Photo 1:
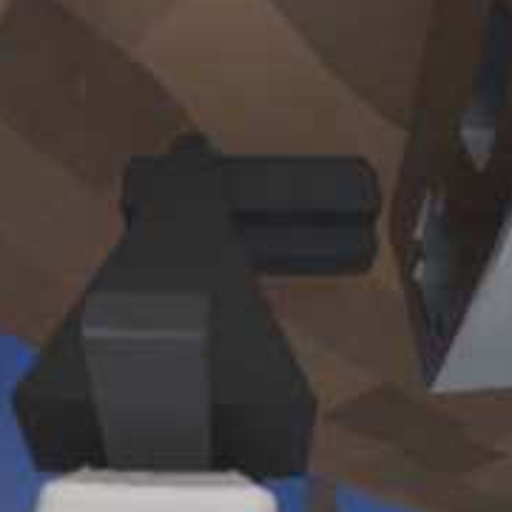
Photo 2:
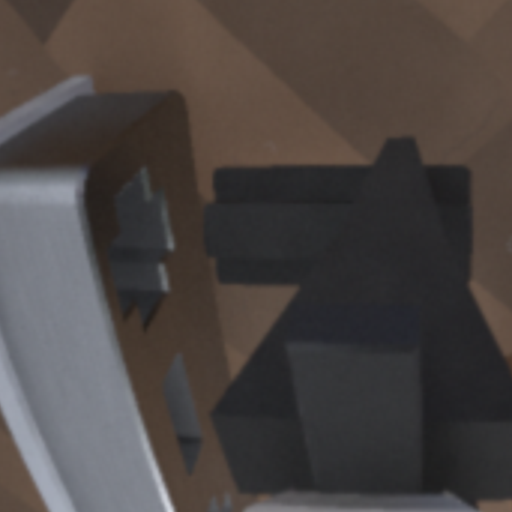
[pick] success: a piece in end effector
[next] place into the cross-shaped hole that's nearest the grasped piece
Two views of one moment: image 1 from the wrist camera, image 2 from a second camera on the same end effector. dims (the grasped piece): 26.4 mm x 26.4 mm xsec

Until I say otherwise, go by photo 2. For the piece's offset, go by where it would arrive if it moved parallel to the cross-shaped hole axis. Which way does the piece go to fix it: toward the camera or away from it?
Toward the camera, 14 mm.
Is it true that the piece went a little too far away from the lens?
Yes
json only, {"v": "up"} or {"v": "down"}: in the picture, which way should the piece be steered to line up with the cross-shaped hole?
{"v": "down"}
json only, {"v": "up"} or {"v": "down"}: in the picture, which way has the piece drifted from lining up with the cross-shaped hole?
{"v": "up"}
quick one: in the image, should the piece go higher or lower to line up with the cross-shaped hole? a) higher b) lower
b
